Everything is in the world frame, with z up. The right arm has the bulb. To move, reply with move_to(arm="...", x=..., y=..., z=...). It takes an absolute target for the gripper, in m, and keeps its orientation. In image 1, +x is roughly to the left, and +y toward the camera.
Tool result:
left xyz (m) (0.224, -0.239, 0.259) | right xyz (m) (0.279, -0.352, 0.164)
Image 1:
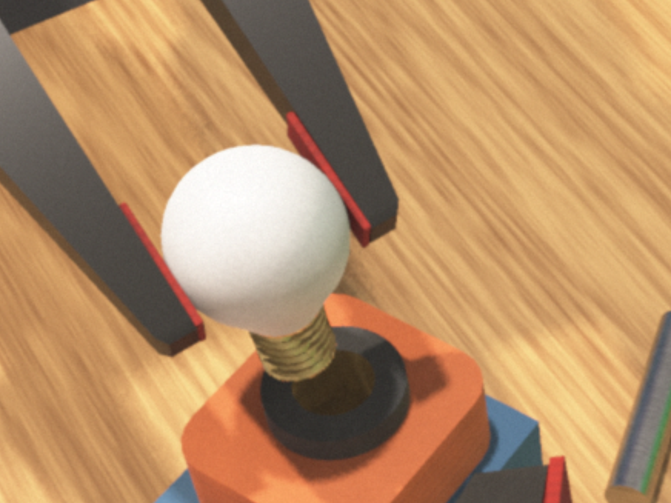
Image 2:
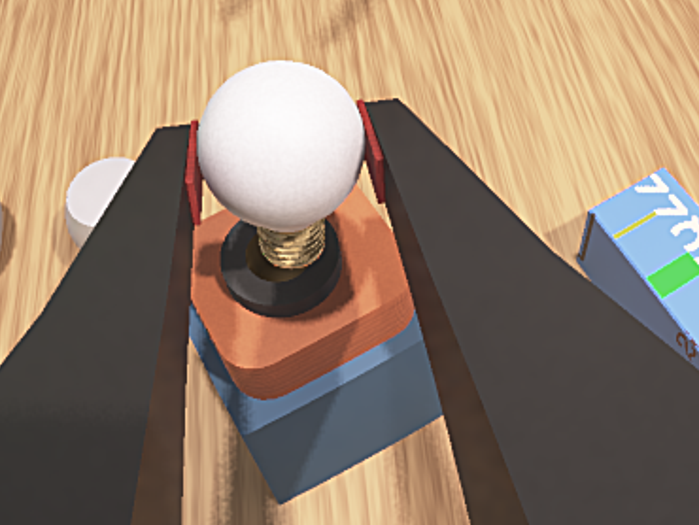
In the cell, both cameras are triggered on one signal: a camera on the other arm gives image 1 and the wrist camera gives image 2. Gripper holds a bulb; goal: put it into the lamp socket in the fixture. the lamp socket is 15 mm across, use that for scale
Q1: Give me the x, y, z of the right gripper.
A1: (0.279, -0.352, 0.164)
